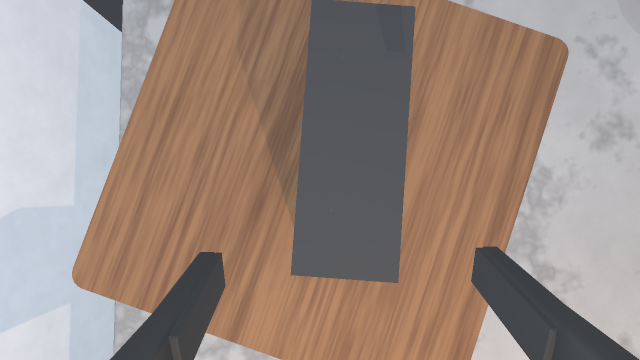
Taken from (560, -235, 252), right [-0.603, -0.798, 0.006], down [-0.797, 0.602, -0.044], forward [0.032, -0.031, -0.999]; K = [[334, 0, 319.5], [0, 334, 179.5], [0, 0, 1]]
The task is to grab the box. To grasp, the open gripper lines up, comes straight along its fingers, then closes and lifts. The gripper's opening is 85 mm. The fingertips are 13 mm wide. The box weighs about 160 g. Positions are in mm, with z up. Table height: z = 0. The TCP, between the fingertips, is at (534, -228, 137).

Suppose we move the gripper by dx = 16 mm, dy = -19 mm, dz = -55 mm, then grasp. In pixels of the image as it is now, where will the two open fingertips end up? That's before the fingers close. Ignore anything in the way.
(265, 197) and (431, 194)

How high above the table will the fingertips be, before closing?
82 mm

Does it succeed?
Yes
